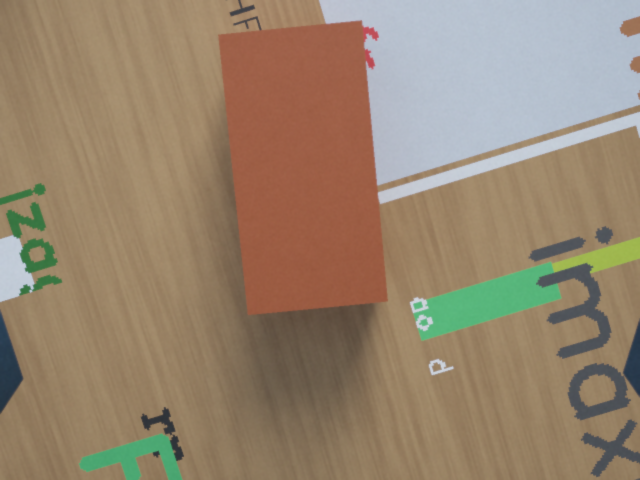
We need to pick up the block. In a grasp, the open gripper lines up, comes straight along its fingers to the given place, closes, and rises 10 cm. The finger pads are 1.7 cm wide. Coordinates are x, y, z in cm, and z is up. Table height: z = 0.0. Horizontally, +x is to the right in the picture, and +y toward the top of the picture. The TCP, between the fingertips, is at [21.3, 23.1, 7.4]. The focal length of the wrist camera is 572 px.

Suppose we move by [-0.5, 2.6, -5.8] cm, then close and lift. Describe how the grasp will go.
It's held firmly, and lifts cleanly.

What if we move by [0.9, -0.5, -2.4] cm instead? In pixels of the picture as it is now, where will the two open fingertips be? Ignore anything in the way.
[115, 336] and [612, 331]

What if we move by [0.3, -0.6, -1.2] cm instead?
[59, 356] and [612, 351]
